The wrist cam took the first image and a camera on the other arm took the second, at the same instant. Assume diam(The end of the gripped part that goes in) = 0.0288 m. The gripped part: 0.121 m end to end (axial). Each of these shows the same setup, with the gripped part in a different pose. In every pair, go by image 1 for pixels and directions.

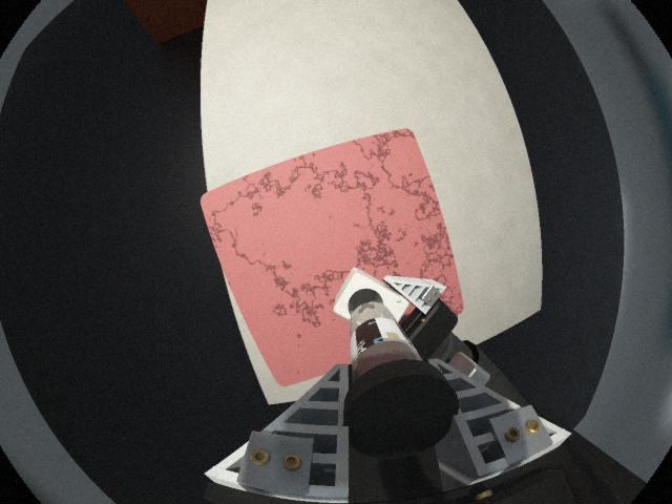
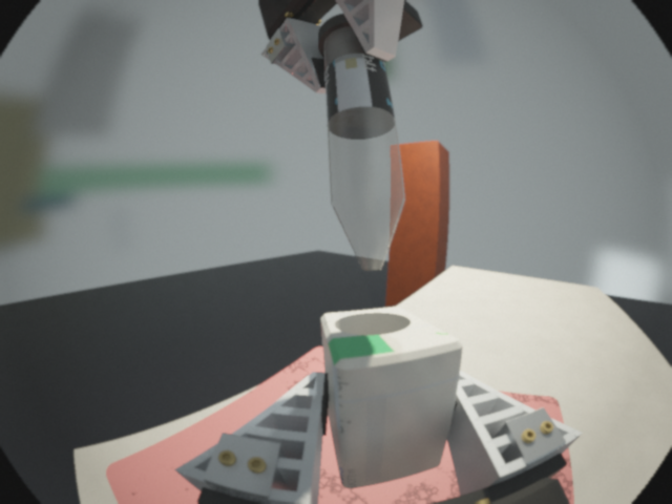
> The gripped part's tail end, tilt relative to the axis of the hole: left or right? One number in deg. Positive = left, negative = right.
0
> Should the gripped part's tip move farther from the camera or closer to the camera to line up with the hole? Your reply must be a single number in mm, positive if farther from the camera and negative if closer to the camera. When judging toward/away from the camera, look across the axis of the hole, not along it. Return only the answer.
0.4
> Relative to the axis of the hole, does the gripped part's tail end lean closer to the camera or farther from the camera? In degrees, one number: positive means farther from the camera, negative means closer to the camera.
0
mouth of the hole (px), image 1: x=365, y=306

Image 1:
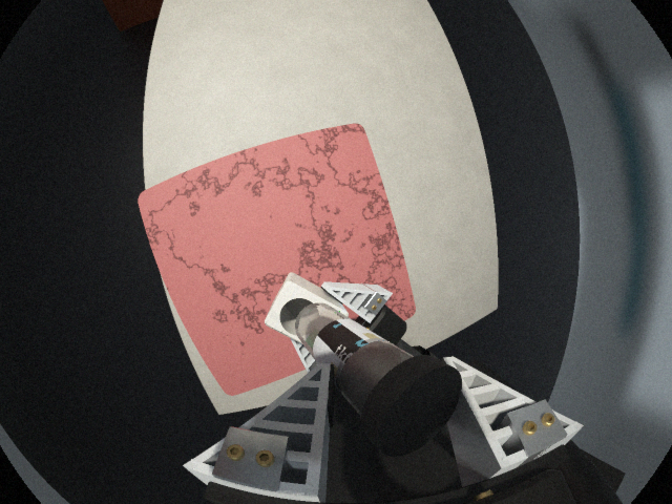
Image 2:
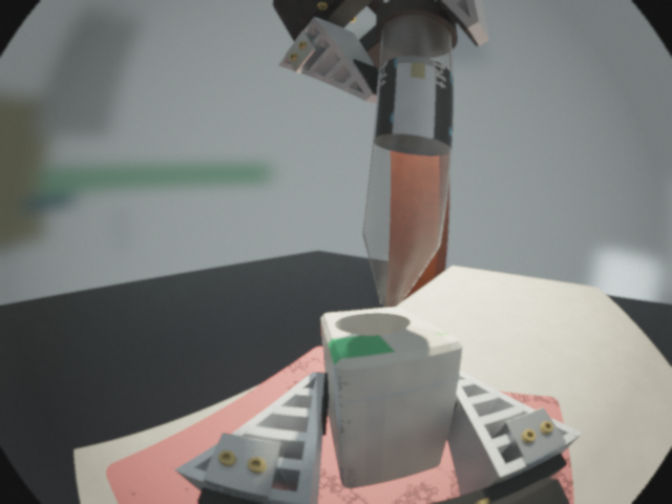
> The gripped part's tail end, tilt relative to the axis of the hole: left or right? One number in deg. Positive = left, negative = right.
-15
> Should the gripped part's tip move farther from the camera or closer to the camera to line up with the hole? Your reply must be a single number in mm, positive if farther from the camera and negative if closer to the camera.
5.2
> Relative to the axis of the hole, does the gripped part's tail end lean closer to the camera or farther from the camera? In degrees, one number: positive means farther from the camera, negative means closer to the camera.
1
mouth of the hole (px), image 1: x=299, y=317
